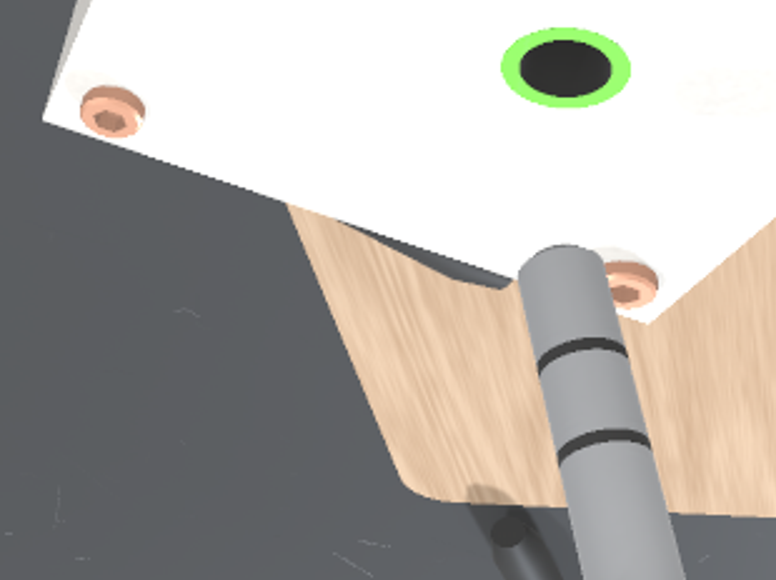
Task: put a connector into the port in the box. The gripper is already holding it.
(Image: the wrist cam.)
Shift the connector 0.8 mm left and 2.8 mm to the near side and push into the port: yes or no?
No. Tilt the connector's back end 15° left, pivoting on its tip. Then make that move, and slide it straight in.
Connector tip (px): (557, 261)
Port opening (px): (565, 68)
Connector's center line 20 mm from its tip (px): (613, 495)
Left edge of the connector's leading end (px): (527, 264)
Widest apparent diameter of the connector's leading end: 61 px
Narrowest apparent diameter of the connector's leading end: 33 px
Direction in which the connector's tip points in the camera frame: [-0.01, -0.81, 0.59]
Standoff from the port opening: 16.6 mm
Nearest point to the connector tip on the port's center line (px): (548, 239)
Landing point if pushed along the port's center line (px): (573, 91)
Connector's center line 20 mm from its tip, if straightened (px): (535, 496)
